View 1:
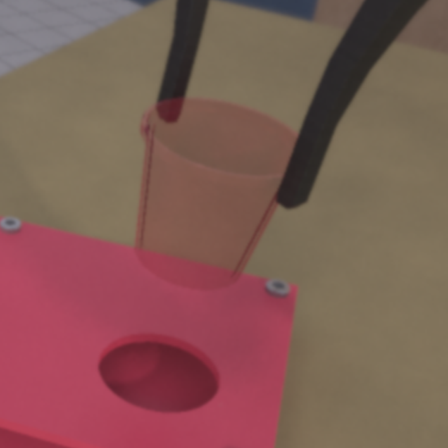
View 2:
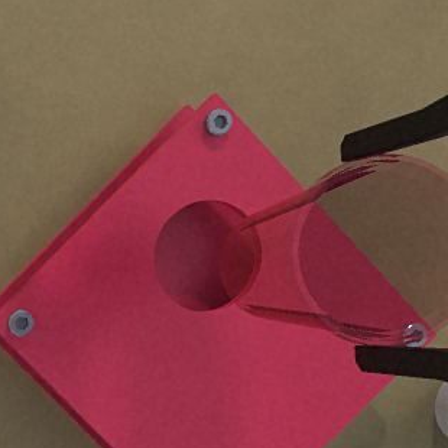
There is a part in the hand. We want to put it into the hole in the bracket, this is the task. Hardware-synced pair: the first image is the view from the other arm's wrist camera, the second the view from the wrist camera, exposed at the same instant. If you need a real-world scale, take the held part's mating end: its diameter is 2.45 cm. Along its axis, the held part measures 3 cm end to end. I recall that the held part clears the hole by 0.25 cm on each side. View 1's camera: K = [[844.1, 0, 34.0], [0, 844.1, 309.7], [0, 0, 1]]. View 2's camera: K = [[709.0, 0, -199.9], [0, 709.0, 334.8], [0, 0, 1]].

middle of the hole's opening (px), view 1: (158, 370)
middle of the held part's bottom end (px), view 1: (188, 256)
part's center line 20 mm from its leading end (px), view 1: (211, 179)
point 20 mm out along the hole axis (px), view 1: (172, 303)
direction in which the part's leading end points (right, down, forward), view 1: [-0.14, 0.78, 0.62]
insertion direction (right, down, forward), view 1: [-0.07, 0.81, 0.59]
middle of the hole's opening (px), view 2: (207, 256)
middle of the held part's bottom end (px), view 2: (274, 264)
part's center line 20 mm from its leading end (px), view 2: (343, 255)
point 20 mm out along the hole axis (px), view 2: (260, 253)
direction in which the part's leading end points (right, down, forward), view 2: [0.00, -0.01, 1.00]
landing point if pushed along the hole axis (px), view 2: (192, 266)
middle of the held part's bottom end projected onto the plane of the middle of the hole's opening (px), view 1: (166, 360)
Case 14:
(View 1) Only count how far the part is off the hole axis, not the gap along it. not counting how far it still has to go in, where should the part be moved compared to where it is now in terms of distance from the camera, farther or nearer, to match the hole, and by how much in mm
nearer, 4.7 mm
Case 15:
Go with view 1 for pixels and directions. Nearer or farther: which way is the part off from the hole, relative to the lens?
Farther
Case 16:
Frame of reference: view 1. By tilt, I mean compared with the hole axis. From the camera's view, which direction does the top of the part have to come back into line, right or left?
Left
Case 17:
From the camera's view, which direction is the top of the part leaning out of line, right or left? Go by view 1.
Right
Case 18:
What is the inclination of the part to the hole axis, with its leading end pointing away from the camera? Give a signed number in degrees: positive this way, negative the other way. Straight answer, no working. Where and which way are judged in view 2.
2
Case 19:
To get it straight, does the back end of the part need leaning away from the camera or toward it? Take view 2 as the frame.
Away from the camera
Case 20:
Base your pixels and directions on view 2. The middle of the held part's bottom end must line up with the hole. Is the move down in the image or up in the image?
up
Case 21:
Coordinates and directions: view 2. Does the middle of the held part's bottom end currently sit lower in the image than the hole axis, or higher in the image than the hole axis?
lower
